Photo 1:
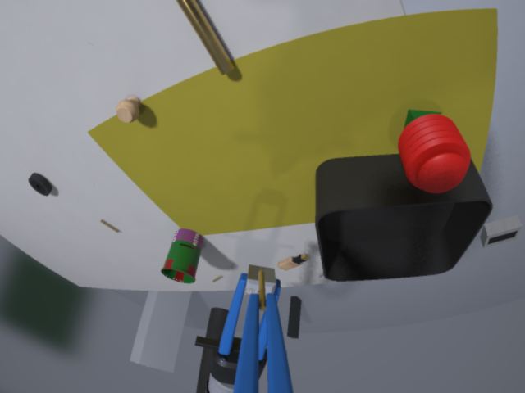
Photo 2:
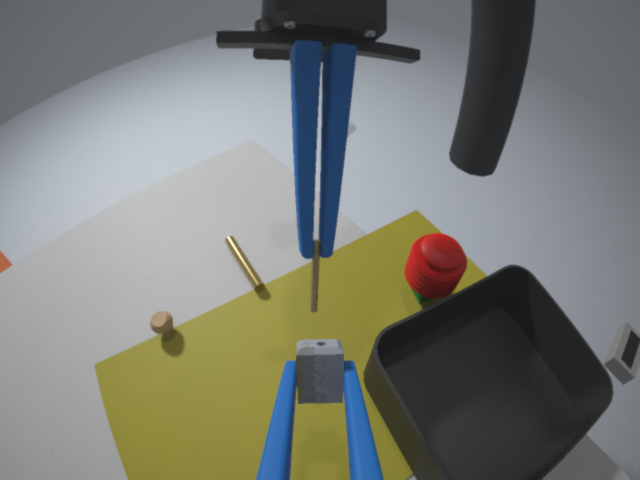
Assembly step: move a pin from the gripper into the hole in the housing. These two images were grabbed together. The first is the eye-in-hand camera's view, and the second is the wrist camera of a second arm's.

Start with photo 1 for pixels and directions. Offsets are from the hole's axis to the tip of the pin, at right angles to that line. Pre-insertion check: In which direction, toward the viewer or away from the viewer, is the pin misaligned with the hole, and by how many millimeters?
Toward the viewer, 20.7 mm
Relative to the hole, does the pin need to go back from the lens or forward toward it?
Back from the lens, 20.7 mm.
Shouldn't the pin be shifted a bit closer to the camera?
No
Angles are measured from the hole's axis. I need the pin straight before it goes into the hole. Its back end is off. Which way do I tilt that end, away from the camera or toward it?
Toward the camera.
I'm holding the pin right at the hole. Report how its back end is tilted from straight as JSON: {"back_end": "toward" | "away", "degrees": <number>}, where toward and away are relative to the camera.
{"back_end": "away", "degrees": 8}
